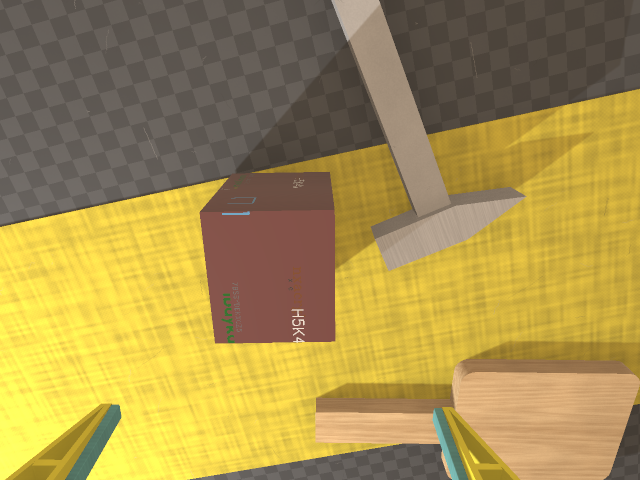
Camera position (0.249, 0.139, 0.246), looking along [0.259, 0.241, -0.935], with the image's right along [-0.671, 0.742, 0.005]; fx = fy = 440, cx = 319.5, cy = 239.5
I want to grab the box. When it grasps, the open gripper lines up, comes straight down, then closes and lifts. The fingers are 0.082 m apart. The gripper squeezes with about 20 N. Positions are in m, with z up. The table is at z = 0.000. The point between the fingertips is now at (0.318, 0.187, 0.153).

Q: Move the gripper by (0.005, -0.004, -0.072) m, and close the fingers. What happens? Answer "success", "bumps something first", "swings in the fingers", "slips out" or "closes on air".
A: closes on air
